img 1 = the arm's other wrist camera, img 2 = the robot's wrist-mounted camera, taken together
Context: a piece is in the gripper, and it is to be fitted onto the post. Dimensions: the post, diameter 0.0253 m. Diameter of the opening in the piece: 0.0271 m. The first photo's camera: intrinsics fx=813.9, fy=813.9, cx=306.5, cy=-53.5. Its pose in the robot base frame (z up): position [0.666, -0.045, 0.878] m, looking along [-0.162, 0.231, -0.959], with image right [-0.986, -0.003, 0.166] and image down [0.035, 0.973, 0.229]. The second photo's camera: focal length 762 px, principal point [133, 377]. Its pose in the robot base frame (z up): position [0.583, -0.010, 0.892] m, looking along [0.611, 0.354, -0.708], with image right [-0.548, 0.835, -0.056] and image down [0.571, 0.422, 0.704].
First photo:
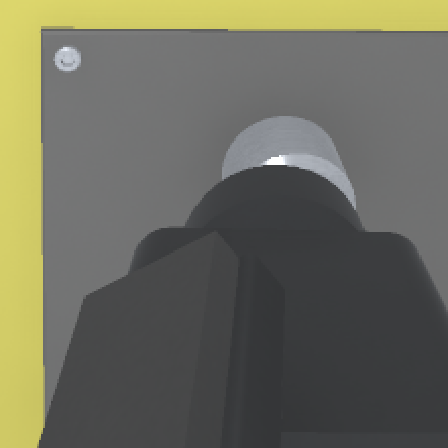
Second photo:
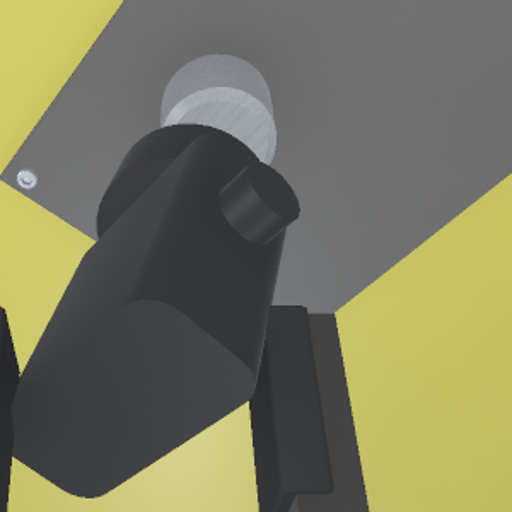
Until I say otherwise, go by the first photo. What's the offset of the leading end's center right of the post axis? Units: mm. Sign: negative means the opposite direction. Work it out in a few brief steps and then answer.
Leading end at [273, 256], post at [294, 218]
Gap along the axis ≈ 14.5 mm
Pushed straight on, it lands at [263, 211]
Its miss has a component of 27.6 px left
Scale that way ≈ 5.28 px/mm
Offset = 27.6 / 5.28 = 5.2 mm
=> -5.2
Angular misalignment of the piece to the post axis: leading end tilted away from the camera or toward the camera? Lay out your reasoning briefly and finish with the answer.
If it were straight, the piece would be seen about 35° from end-on
It's seen about 24° from end-on
Its rear end leans 35 - 24 = 11° toward the camera, so its leading end points away from the camera
=> away
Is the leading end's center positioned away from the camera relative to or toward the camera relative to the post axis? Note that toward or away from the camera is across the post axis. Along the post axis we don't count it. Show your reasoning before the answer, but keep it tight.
The first photo: leading end at [273, 256], post at [294, 218]
The second photo: leading end at [193, 199], post at [217, 148]
Let g be the gap along the axis, d the offset away from the first photo's camera, and s the offset to the right in the first photo
s ≈ -5.2 mm
In the first photo it looks 4.9 mm out along the axis: 0.54 g + 0.84 d + 0.02 s = 4.9
In the second photo it looks -5.4 mm across the axis (right is positive): 0.88 d + 0.47 s = -5.4
Solving: g = 14.5 mm, d = -3.4 mm
=> toward
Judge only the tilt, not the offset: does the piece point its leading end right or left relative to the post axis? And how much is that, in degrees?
right, 3°
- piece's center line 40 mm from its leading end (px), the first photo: [285, 398]
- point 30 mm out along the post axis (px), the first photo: [323, 324]
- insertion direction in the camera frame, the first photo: [-0.17, -0.23, 0.96]
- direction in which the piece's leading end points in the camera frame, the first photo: [-0.08, -0.06, 1.00]
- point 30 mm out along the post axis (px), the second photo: [221, 227]
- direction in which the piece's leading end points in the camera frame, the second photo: [0.25, -0.67, 0.70]
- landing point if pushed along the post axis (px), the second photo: [193, 163]
